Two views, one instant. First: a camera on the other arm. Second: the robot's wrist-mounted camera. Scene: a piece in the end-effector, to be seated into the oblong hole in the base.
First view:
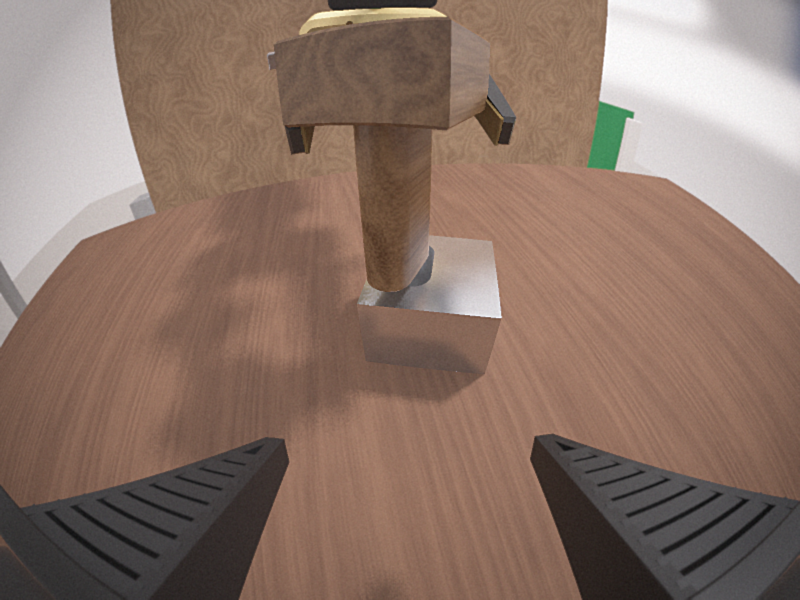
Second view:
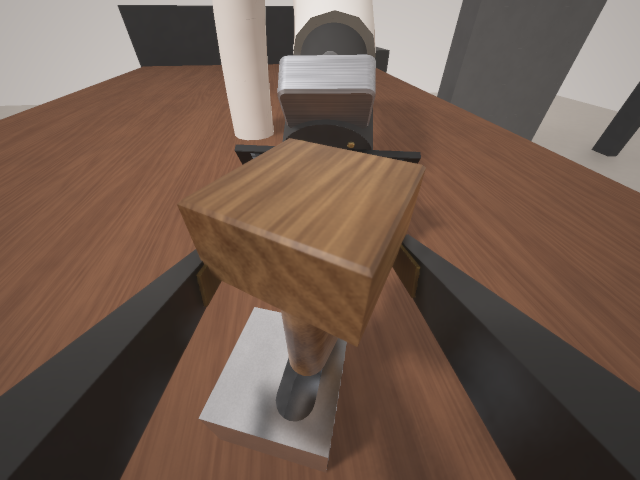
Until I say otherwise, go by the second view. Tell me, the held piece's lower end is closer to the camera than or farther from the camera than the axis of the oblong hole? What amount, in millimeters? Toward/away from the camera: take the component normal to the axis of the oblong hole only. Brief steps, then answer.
The second view: leading end at [316, 341], oblong hole at [301, 377]
The first view: leading end at [399, 266], oblong hole at [413, 262]
Let g be the gap along the axis, d the offset away from the second view's camera, and s the offset to the right in the second view
s ≈ 8.4 mm
In the second view it looks 14.2 mm out along the axis: 0.36 g + 0.93 d - 0.08 s = 14.2
In the first view it looks -1.8 mm out along the axis: 0.82 g - 0.56 d - 0.11 s = -1.8
Solving: g = 7.8 mm, d = 13.0 mm
Answer: 13.0 mm farther

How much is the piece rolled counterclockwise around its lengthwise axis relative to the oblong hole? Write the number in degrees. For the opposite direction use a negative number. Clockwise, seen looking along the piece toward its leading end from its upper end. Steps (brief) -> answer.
Across its leading end, its midline runs from [303, 334] to [331, 348]
Matched to the oblong hole, that would run from [301, 337] to [332, 344]
So it's rolled about 15° clockwise
Answer: -15

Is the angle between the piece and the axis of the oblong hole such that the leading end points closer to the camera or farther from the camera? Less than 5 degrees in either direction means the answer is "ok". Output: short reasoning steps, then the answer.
If it were straight, the piece would be seen about 27° from end-on
It's seen about 27° from end-on
Its upper end leans 27 - 27 = 0°
Answer: ok

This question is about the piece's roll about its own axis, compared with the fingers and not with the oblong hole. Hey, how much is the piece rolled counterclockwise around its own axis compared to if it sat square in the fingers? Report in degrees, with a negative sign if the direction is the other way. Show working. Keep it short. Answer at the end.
Across its leading end, its midline runs from [303, 334] to [331, 348]
Square in the fingers, that would run from [301, 342] to [332, 340]
So it's rolled about 31° clockwise
Answer: -31

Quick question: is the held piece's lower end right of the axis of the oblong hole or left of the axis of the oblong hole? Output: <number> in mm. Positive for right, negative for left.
8.4

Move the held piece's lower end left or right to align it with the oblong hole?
left
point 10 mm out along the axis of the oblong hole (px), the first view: [413, 243]
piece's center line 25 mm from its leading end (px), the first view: [397, 210]
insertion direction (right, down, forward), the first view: [0.02, 0.75, 0.66]
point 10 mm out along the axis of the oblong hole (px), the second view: [300, 368]
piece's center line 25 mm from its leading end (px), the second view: [316, 312]
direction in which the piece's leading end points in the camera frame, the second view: [0.00, 0.75, 0.66]
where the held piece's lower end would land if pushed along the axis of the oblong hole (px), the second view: [316, 348]
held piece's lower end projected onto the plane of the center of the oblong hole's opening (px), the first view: [399, 281]
